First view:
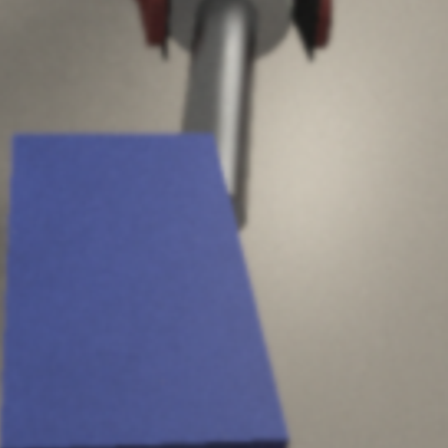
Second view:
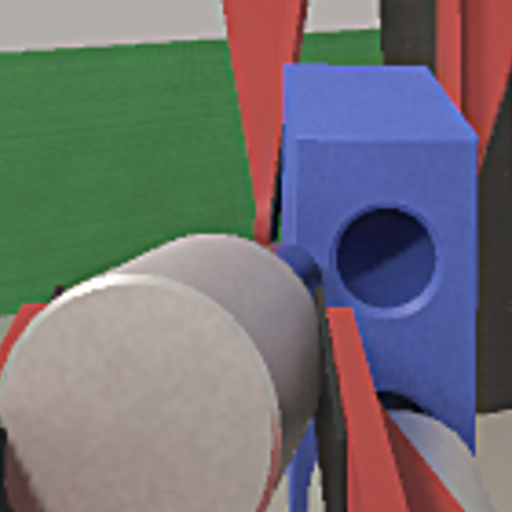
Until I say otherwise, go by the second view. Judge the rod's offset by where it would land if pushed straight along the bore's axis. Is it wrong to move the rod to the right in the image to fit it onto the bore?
No

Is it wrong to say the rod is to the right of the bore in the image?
Yes

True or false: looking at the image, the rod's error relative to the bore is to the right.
False

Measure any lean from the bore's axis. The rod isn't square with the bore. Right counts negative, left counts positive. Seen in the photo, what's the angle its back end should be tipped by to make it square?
-7°

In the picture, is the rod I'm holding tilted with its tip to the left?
No

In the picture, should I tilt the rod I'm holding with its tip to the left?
Yes

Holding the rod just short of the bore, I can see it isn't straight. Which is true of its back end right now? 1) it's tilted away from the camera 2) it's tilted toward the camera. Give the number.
2

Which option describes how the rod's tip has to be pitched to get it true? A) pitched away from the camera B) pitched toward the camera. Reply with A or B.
B
